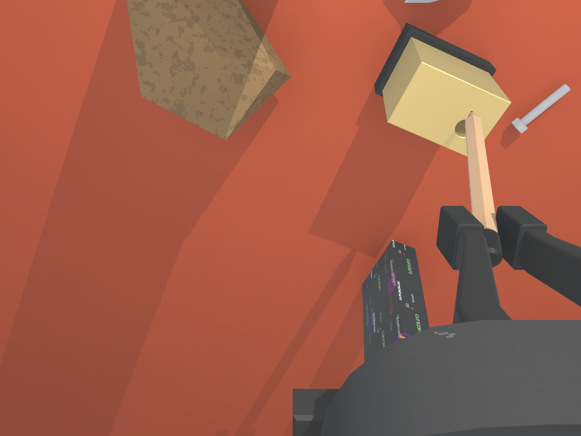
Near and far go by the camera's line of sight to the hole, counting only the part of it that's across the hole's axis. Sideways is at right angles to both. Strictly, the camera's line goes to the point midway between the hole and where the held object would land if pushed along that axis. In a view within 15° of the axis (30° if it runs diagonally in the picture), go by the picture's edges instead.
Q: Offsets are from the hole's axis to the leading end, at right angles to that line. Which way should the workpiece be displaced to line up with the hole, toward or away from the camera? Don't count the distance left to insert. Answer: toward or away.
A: away
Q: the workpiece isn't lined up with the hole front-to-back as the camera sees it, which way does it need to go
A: back, away from the camera
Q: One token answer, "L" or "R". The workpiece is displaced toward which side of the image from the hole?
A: R
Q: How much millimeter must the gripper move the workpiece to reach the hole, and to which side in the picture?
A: 6.2 mm to the left
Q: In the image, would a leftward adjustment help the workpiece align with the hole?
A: Yes
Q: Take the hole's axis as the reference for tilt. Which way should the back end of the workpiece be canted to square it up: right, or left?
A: It should be canted right.
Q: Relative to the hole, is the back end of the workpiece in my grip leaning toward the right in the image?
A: No
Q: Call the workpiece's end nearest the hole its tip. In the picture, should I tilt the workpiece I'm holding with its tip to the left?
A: Yes
